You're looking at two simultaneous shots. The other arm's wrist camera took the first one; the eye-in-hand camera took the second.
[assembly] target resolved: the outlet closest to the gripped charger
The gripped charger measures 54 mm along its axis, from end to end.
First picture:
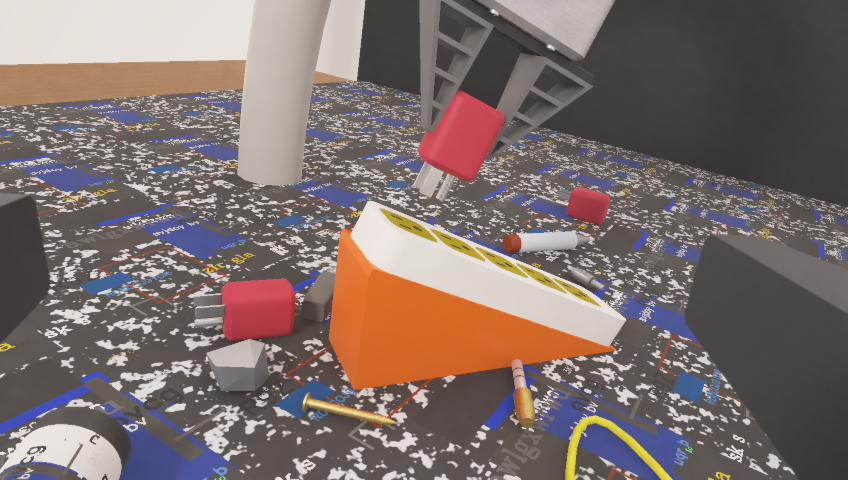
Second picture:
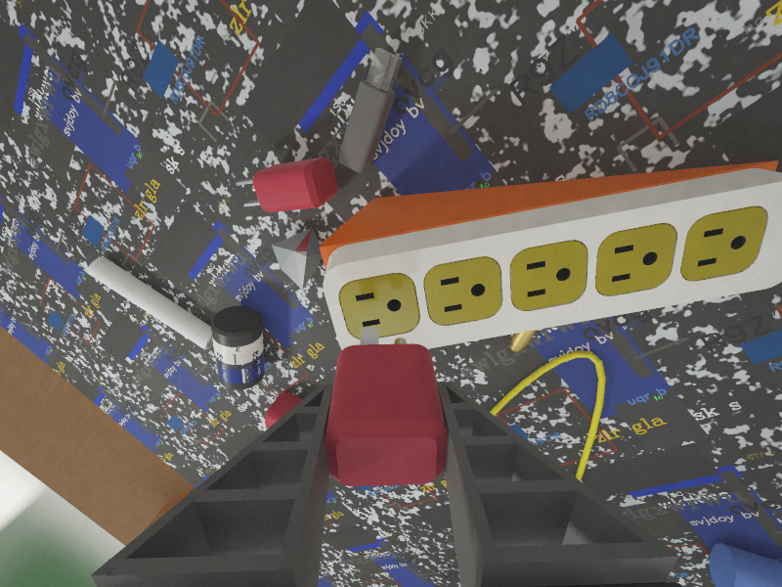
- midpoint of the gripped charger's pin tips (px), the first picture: [429, 195]
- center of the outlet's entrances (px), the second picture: [380, 307]
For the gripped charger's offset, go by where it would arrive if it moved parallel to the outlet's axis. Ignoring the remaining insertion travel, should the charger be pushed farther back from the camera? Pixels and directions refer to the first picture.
Yes.
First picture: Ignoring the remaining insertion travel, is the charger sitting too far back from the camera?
No.
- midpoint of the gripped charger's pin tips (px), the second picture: [384, 342]
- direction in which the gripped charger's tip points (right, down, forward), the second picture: [-0.03, -0.45, 0.89]
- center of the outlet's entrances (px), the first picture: [408, 225]
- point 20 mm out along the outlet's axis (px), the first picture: [426, 192]
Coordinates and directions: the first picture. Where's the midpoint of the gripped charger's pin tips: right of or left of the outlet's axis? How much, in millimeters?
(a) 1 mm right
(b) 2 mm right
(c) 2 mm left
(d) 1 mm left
b
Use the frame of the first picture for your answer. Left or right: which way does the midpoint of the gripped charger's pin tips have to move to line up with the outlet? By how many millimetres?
left, 2 mm
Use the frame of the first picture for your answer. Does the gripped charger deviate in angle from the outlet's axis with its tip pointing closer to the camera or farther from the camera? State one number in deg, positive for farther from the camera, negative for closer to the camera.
-0.5
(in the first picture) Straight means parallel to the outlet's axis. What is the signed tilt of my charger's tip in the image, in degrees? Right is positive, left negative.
1.7°
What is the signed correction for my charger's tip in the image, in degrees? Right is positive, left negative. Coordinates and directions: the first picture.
-1.7°
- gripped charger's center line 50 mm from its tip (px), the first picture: [474, 107]
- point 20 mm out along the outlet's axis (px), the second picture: [381, 334]
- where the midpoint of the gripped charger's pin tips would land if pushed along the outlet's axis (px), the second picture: [382, 315]
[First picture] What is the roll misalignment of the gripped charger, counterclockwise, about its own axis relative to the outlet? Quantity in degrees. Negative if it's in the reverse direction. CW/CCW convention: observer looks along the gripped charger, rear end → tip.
-9.8
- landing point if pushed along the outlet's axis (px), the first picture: [412, 228]
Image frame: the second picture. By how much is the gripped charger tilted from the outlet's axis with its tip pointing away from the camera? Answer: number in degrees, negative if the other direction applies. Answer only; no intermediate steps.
1.1
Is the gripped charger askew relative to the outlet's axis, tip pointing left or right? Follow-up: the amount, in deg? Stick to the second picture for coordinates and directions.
right, 1.4°
